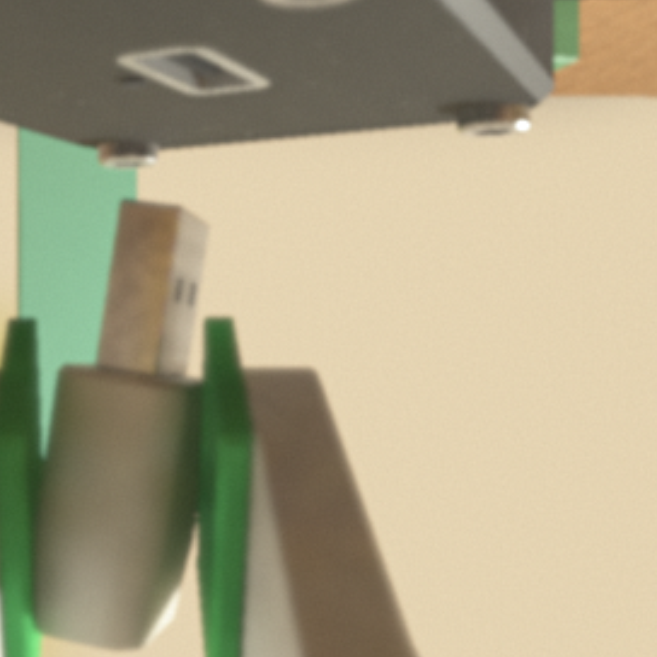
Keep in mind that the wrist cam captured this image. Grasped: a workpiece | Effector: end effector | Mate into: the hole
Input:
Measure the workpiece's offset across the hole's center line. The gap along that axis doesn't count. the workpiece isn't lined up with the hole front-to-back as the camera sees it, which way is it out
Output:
forward, toward the camera
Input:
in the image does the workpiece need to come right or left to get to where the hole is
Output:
right
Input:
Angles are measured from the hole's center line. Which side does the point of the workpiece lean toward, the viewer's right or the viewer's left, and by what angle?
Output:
The viewer's right, 8.9°
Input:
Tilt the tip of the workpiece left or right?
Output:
Left
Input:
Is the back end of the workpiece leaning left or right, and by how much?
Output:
Left, 8.9°
